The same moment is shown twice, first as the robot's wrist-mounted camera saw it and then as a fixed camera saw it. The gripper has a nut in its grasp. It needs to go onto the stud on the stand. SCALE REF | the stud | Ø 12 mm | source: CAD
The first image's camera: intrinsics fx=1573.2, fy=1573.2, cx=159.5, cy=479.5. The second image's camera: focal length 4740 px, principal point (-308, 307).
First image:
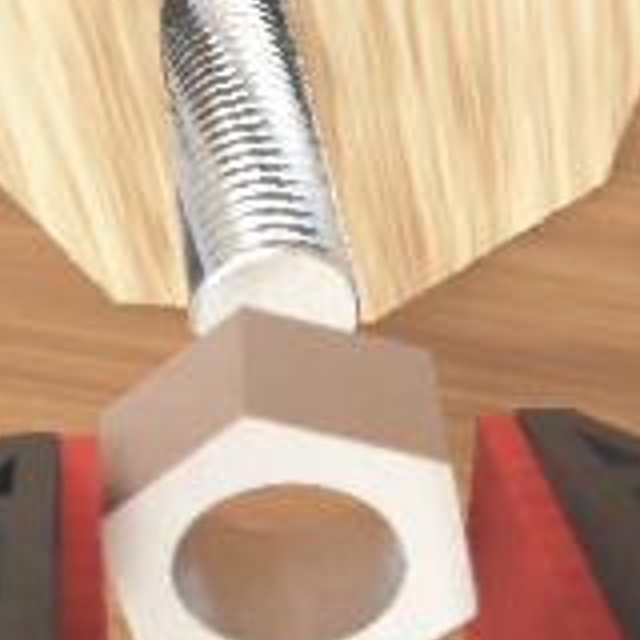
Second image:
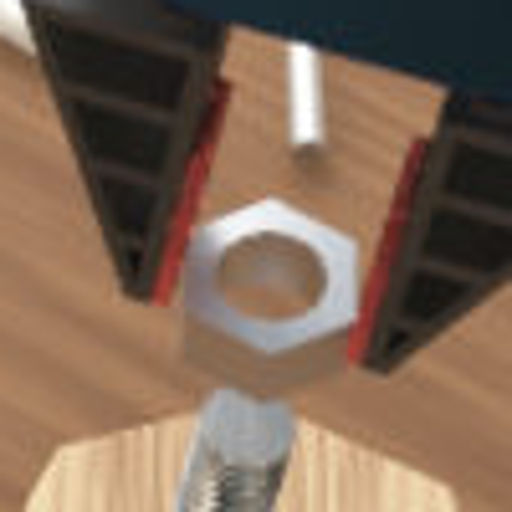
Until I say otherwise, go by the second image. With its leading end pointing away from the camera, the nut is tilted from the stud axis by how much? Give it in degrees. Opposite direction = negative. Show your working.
If it were straight, the nut would be seen about 34° from end-on
It's seen about 36° from end-on
Its rear end leans 36 - 34 = 2° away from the camera, so its leading end points toward the camera
Answer: -2

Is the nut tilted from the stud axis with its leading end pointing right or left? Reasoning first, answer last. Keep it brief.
Leading end at (263, 328)
10 mm back along its center line: (270, 277)
If it were straight, that would be at (277, 281)
The difference has a component of 7.1 px left
At about 8.84 px/mm, that's 7.1 / 8.84 = 0.8 mm
Its rear end leans asin(0.8 / 10) = 5° that way, so its leading end points right
Answer: Right

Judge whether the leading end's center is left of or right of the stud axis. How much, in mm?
Left, 1.5 mm

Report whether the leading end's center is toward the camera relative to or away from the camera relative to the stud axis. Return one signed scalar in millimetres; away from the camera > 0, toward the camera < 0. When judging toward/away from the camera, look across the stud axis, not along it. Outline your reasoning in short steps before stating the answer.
The second image: leading end at (263, 328), stud at (248, 423)
The first image: leading end at (282, 451), stud at (276, 319)
Let g be the gap along the axis, d the offset away from the second image's camera, and s the offset to the right in the second image
s ≈ -1.5 mm
In the second image it looks 11.0 mm out along the axis: 0.55 g + 0.84 d = 11.0
In the first image it looks 7.7 mm out along the axis: 0.61 g - 0.78 d + 0.13 s = 7.7
Solving: g = 16.2 mm, d = 2.5 mm
Answer: 2.5
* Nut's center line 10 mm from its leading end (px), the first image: (288, 568)
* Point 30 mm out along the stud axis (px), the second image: (290, 284)
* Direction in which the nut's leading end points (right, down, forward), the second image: [0.01, 0.59, 0.81]
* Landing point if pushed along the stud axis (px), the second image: (241, 402)
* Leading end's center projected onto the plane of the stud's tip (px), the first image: (255, 290)

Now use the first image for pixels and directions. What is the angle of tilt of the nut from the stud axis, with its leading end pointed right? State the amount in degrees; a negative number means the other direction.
4

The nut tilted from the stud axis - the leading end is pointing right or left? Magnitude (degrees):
Right, 4 deg
